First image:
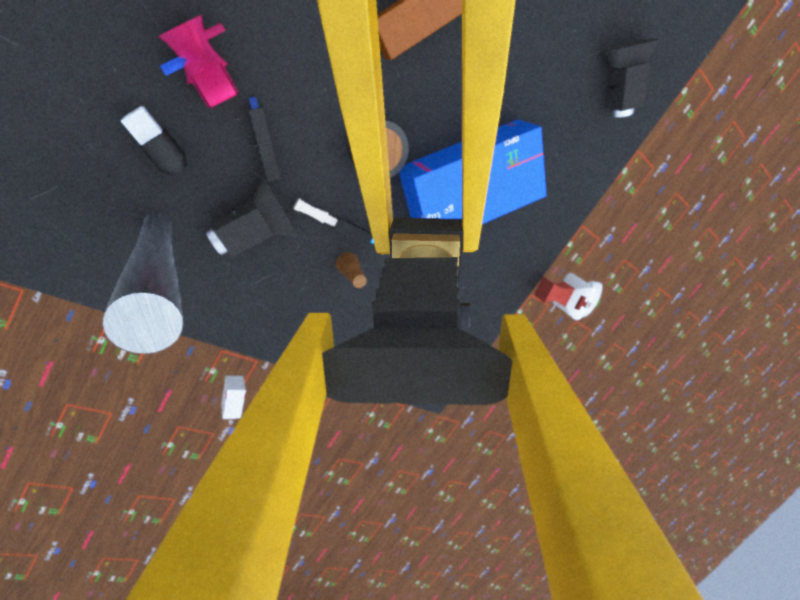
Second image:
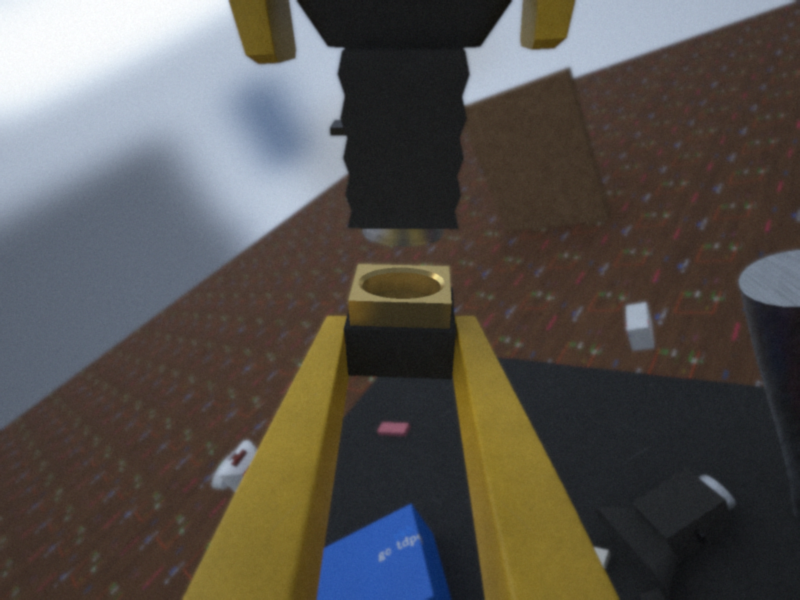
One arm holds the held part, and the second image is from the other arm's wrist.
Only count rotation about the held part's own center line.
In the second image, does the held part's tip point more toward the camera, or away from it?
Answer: away

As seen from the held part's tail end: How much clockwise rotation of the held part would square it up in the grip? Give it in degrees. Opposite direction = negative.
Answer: +2

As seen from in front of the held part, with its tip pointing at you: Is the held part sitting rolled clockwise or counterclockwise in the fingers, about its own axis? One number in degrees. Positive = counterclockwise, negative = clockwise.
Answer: -2
